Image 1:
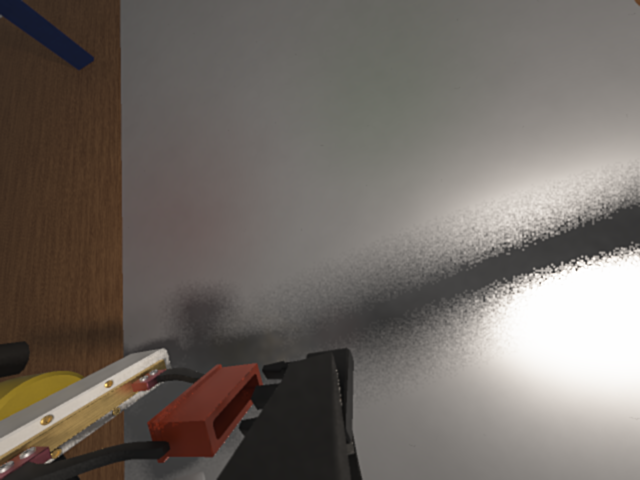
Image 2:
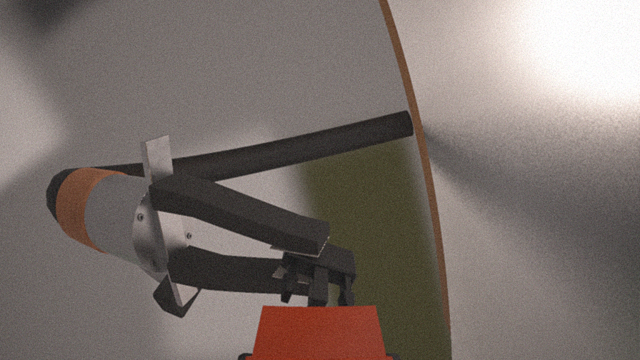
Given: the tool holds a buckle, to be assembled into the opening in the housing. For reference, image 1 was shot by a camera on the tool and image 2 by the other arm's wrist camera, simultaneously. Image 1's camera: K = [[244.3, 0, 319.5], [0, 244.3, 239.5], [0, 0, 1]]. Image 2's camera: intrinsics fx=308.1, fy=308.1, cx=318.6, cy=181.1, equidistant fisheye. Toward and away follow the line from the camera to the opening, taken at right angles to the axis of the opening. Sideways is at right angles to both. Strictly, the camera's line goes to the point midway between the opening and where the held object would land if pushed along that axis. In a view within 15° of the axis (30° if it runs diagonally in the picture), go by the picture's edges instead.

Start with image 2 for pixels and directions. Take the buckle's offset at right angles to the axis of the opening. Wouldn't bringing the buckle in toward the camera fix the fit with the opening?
Yes

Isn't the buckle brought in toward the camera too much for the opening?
No

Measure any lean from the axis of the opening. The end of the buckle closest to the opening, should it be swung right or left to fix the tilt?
It should be swung right.

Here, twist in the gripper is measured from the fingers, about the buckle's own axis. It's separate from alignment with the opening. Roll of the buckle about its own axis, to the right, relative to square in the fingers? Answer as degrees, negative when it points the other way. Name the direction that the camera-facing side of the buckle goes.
21

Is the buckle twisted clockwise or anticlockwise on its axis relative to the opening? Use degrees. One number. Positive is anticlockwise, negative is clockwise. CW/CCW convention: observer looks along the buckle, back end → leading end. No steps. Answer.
21

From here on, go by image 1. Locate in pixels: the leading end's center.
x=255, y=397

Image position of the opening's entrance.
x=239, y=402

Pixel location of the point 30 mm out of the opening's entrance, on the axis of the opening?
x=290, y=398

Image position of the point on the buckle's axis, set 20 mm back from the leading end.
x=291, y=394

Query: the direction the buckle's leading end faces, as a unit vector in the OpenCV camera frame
[-0.93, 0.25, 0.26]

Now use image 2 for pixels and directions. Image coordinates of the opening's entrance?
x=319, y=320

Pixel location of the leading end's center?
x=317, y=306

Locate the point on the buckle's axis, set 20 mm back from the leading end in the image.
x=318, y=279

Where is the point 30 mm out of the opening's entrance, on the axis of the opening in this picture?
x=319, y=277

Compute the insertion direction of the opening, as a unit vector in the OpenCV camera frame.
[0.00, 0.34, -0.94]

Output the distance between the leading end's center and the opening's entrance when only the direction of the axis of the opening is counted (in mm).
11.3

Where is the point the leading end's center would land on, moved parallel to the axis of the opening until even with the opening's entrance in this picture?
x=317, y=323

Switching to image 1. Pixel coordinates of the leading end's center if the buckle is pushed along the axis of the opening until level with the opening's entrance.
x=237, y=399

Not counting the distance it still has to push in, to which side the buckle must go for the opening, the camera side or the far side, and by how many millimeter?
To the far side, 1.8 mm.
